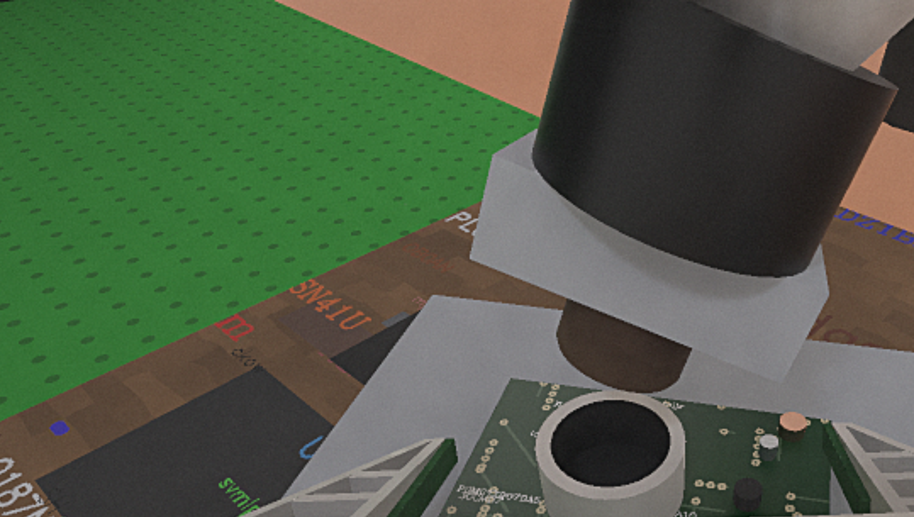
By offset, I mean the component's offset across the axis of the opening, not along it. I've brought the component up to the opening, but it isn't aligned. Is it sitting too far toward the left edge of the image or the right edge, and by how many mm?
The right edge, 2.2 mm
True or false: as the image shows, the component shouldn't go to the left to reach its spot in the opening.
False
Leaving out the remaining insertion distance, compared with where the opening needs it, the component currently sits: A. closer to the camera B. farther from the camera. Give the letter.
B
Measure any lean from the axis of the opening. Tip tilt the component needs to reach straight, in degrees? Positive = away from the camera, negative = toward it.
+8°
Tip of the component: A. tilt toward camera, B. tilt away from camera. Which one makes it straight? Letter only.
B
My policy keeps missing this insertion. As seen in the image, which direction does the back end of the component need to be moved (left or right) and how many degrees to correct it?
Left, 21 degrees
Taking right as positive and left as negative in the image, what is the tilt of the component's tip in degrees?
-21°
